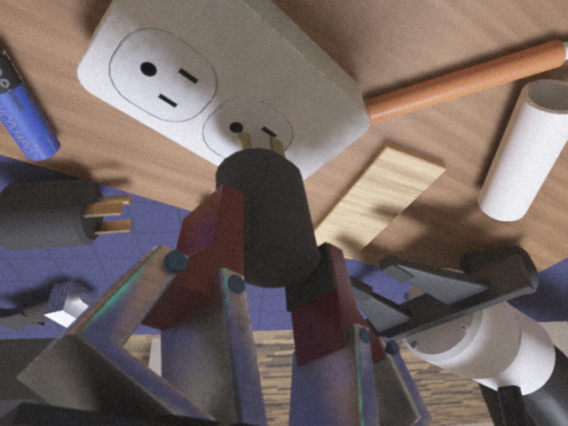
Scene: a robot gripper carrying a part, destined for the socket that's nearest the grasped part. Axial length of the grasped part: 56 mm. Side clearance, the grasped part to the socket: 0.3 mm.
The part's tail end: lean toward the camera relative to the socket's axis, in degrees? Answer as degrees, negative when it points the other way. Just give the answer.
-3
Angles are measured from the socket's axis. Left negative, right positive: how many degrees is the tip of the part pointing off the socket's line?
-3°
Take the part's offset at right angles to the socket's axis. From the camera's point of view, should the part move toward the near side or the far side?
Toward the near side.
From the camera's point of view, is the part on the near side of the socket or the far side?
The far side.
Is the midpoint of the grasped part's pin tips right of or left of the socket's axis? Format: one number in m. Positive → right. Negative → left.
0.0025
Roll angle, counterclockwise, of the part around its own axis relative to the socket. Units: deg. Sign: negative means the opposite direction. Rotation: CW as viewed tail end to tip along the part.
-3
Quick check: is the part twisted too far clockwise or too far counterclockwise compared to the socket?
clockwise
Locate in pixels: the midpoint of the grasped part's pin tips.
x=255, y=143
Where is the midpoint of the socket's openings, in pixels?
x=248, y=135
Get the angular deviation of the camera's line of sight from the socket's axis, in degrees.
39
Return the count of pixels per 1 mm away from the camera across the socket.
2.0
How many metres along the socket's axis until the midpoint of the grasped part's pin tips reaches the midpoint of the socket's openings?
0.0024 m
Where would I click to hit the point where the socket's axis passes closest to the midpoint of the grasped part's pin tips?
x=248, y=139
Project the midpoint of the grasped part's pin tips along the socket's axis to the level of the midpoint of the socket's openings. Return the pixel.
x=254, y=139
